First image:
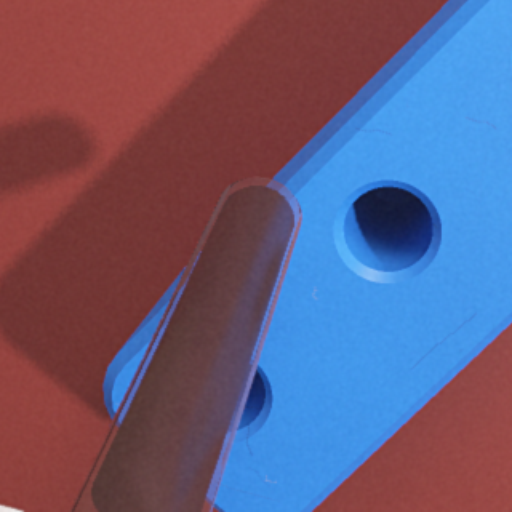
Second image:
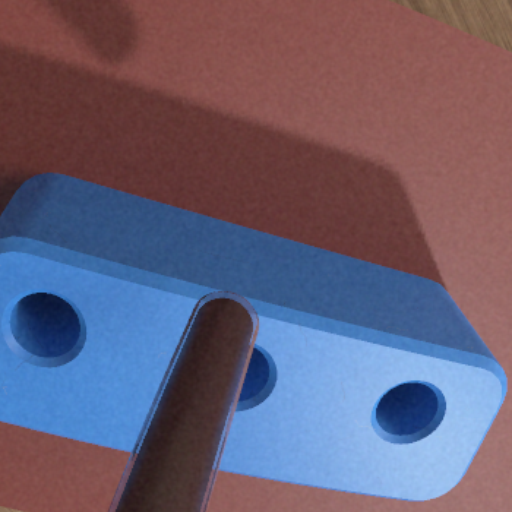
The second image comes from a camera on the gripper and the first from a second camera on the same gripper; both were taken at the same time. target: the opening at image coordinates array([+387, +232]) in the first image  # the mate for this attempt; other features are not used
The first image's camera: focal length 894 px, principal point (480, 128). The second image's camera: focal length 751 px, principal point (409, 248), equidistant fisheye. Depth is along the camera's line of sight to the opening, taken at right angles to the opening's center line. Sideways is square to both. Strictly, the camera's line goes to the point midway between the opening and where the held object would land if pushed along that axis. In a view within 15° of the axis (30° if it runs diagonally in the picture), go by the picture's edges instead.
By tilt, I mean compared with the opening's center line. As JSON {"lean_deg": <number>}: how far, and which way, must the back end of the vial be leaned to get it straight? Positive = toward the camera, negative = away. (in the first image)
{"lean_deg": 15.5}

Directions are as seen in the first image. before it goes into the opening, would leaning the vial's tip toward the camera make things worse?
yes

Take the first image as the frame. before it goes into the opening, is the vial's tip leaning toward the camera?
yes

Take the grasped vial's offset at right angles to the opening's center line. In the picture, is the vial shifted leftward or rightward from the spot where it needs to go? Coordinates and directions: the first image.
It's shifted leftward.

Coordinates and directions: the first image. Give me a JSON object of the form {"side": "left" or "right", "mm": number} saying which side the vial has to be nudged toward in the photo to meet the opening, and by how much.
{"side": "right", "mm": 16}

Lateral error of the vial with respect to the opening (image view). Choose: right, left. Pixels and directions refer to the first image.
Left
